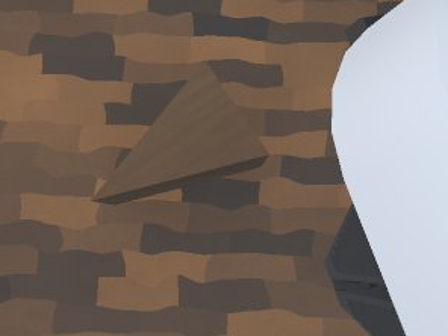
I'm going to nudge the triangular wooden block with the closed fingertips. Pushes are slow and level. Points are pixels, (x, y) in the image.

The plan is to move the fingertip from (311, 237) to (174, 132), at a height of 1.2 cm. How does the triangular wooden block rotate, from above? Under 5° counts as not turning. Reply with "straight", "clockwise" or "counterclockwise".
counterclockwise
